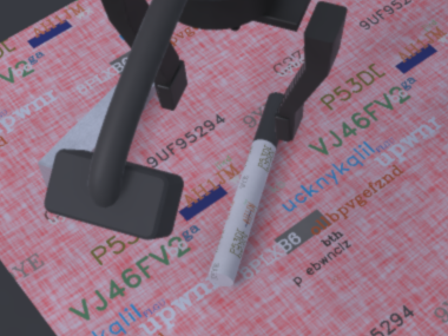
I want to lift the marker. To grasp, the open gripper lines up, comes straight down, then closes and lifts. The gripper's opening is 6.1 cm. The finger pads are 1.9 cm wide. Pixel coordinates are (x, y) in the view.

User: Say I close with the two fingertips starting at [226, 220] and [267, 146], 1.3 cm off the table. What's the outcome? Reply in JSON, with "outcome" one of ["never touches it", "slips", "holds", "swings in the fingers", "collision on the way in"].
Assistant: {"outcome": "collision on the way in"}
